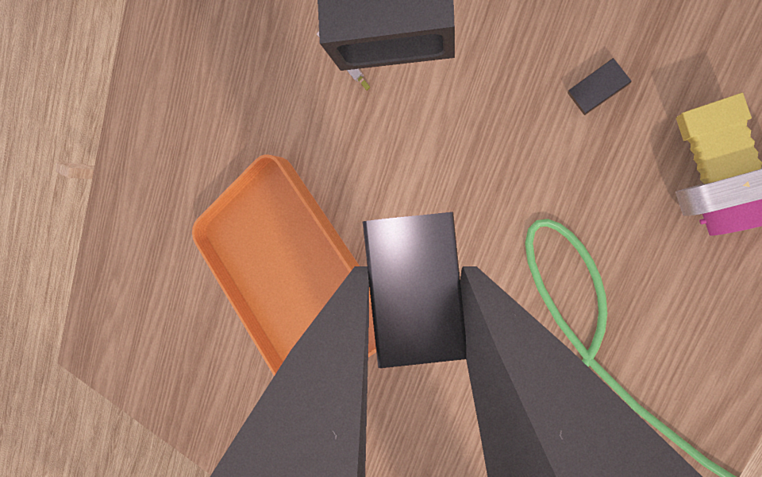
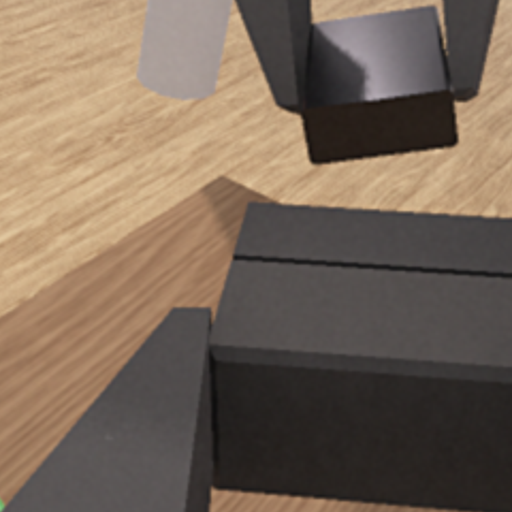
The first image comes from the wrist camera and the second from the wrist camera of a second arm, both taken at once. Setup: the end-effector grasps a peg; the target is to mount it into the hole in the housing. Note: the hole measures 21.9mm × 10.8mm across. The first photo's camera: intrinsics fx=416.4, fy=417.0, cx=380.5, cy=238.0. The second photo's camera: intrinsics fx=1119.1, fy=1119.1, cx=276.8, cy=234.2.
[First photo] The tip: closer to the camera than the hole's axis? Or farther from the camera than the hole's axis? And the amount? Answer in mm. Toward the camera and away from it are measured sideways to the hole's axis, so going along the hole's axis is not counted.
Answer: 0.4 mm farther

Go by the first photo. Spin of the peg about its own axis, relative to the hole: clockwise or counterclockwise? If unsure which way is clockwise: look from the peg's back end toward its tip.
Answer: Clockwise

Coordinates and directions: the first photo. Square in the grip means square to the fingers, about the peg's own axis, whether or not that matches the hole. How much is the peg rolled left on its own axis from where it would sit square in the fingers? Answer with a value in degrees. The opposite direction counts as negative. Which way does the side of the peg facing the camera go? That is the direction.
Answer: 0

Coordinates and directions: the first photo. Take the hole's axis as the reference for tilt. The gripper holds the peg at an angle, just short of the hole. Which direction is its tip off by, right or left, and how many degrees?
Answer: Left, 3 degrees

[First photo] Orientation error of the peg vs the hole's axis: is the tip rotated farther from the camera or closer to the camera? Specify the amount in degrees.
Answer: 0°
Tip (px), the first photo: x=406, y=216
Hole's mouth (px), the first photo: x=391, y=51
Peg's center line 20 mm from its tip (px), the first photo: x=416, y=308
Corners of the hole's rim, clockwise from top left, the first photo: x=334, y=47, x=442, y=33, x=443, y=55, x=347, y=66
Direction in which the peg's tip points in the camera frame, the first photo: [-0.10, -0.99, -0.03]
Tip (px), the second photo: x=379, y=128
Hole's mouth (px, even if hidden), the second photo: x=382, y=278
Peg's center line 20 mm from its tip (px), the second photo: x=377, y=67
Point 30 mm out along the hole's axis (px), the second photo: x=392, y=143
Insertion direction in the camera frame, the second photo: [-0.12, 0.51, -0.85]
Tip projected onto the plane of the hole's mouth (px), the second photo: x=364, y=282
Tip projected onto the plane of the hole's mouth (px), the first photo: x=399, y=51
